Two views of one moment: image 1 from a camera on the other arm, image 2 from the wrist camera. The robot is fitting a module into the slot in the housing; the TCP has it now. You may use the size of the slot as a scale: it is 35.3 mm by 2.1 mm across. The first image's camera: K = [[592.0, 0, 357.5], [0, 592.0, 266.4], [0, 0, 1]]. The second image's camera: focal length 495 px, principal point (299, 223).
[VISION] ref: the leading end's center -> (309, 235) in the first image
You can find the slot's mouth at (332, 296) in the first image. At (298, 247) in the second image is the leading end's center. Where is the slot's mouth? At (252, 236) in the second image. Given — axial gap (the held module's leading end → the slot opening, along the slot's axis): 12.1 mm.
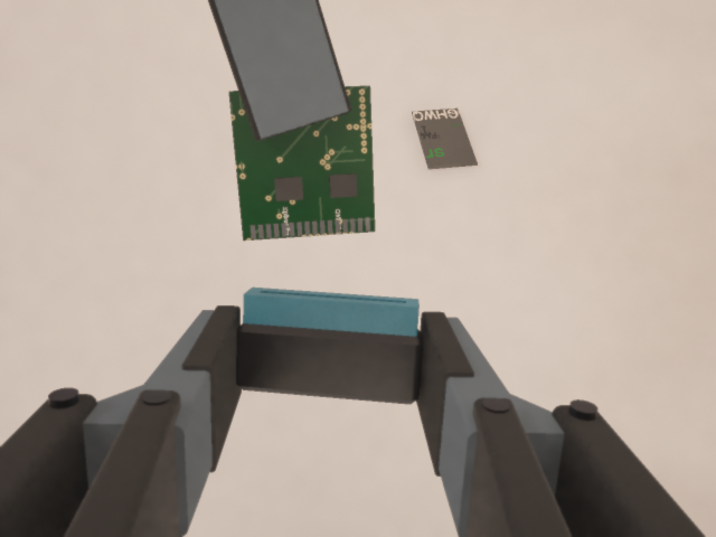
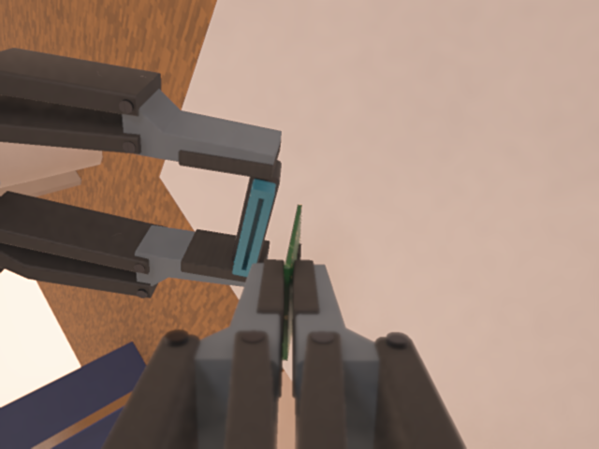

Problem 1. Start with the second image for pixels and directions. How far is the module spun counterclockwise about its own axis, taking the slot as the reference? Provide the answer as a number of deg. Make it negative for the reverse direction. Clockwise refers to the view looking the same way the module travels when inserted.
12.8

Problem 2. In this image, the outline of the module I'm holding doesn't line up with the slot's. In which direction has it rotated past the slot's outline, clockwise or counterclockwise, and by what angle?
Counterclockwise, 12.8°.

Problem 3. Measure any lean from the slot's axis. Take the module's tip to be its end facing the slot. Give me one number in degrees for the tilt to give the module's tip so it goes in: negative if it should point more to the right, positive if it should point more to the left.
+4.8°

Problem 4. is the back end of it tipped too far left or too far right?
left

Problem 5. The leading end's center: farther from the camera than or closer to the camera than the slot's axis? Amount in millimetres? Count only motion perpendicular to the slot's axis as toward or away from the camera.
closer, 6.4 mm

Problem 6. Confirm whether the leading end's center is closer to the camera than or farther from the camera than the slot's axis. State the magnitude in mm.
closer, 6.4 mm

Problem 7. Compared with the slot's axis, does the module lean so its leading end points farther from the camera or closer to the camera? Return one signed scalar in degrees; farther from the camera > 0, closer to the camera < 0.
5.5

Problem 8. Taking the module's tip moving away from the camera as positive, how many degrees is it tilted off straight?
5.5°

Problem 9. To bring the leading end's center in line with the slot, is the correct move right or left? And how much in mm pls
left, 17.2 mm

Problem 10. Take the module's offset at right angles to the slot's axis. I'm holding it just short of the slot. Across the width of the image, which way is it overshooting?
To the right.
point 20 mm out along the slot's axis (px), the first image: (336, 213)
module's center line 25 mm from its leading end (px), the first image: (303, 139)
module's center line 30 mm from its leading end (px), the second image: (288, 301)
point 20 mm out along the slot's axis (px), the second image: (246, 271)
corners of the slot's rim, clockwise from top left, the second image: (258, 197), (264, 199), (246, 270), (241, 269)
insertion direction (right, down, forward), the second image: [0.02, -0.58, 0.81]
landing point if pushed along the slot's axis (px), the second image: (299, 227)
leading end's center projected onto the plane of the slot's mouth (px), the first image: (308, 280)

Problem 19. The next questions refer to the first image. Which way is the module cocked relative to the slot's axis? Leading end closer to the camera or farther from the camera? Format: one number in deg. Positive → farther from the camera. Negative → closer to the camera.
4.8

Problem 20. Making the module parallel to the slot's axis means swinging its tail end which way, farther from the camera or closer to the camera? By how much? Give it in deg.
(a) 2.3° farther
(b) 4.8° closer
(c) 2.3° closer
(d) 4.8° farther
d

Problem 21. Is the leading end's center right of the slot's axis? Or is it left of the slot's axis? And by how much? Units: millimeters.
left, 6.3 mm

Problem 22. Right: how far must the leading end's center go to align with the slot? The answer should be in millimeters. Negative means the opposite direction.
6.3
